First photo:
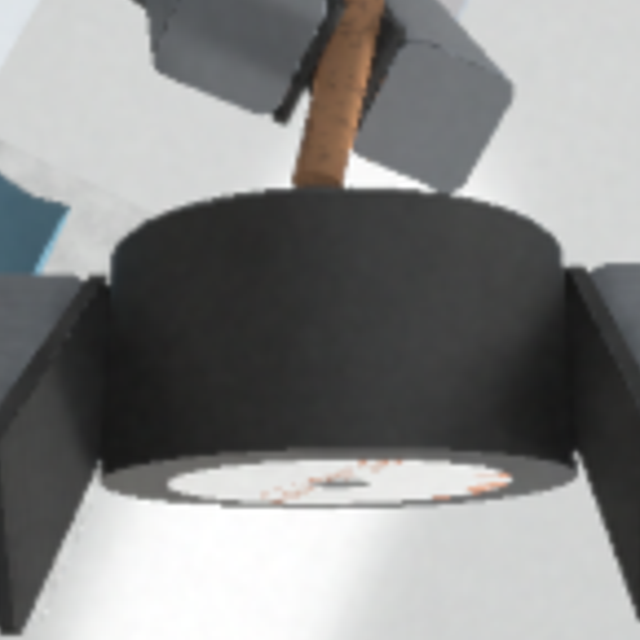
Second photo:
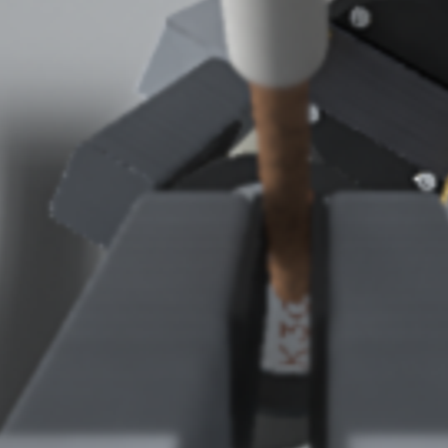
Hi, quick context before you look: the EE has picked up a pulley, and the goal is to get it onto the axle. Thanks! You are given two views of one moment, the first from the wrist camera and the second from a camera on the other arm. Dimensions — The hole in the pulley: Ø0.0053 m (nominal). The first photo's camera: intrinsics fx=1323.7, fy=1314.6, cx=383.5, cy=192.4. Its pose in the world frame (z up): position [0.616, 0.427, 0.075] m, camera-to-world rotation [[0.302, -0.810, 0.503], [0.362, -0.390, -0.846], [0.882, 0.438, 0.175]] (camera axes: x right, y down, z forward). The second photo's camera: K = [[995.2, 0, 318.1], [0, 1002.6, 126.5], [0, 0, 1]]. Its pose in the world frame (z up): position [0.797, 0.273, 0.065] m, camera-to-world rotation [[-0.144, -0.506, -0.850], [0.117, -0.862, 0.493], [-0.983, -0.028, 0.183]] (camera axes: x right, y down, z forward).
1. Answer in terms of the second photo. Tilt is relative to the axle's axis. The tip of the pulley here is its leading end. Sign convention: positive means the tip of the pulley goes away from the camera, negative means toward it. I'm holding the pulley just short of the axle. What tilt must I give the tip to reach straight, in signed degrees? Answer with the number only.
-2
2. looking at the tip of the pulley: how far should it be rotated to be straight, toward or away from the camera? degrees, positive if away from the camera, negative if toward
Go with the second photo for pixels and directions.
-2°
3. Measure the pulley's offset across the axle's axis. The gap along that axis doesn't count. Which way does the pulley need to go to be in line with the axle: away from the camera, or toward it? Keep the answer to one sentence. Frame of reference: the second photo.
It needs to go toward the camera.
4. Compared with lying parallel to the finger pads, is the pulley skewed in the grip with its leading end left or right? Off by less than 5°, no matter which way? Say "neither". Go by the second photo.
neither
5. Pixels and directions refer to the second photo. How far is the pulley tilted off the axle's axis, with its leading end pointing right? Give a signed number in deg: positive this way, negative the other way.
14
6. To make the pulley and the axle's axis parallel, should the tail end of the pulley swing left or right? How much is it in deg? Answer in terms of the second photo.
right, 14°
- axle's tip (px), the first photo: (317,184)
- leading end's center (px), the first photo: (338,257)
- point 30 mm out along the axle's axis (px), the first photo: (248,486)
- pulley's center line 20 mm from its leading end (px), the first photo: (340,482)
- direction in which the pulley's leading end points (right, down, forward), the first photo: [-0.02, -0.94, 0.33]
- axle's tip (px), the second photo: (292,284)
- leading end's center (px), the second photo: (283,272)
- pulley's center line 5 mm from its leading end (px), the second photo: (275,286)
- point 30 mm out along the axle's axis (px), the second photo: (297,355)
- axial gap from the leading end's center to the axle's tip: 9 mm
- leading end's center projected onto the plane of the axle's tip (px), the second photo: (280,246)
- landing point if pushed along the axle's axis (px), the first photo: (357,169)
